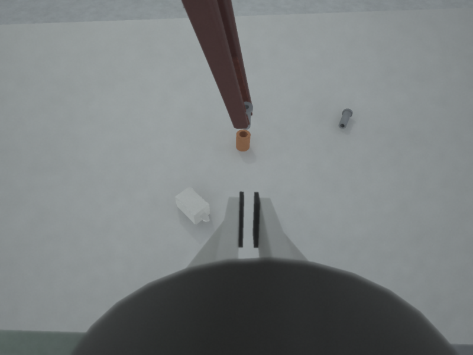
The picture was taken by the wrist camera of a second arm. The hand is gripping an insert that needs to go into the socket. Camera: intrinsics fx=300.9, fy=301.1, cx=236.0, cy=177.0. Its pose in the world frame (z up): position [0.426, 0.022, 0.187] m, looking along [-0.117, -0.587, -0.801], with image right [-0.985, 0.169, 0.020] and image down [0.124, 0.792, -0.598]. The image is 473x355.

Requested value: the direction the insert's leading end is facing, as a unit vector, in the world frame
[-0.06, -0.14, -0.99]

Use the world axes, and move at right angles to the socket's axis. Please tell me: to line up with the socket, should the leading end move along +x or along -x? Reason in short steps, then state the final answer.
Move right ≈ -1.4 mm, along [-0.97, 0.22, 0.00]
Move farther from the camera ≈ 19.8 mm, along [-0.22, -0.97, 0.00]
x: -1.4 × -0.97 + 19.8 × -0.22 = -3.0 mm
Answer: -x

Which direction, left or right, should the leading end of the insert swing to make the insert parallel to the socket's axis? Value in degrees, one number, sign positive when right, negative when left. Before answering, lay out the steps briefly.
Leading end at (245, 125)
10 mm back along its center line: (245, 116)
If it were straight, that would be at (246, 114)
The difference has a component of 0.4 px left
At about 1.5 px/mm, that's 0.4 / 1.5 = 0.3 mm
Its tail end leans asin(0.3 / 10) = 2° that way, so its leading end points right
Answer: -2

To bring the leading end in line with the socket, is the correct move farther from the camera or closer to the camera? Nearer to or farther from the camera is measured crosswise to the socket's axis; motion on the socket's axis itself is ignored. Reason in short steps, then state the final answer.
Leading end at (245, 125), socket at (243, 134)
Gap along the axis ≈ 28.0 mm
Pushed straight in, it lands at (244, 152)
Its miss has a component of 18.4 px closer to the camera
Scale that way ≈ 0.93 px/mm
Offset = 18.4 / 0.93 = 19.8 mm
Answer: Farther

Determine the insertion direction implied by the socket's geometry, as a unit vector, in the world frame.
[0.00, 0.00, -1.00]

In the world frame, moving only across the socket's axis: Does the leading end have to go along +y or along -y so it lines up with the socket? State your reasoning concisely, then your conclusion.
Move right ≈ -1.4 mm, along [-0.97, 0.22, 0.00]
Move farther from the camera ≈ 19.8 mm, along [-0.22, -0.97, 0.00]
y: -1.4 × 0.22 + 19.8 × -0.97 = -19.5 mm
Answer: -y

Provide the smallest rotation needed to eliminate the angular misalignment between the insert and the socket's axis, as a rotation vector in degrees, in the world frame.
[8, -4, 0]
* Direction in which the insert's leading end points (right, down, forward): [0.02, 0.47, 0.88]
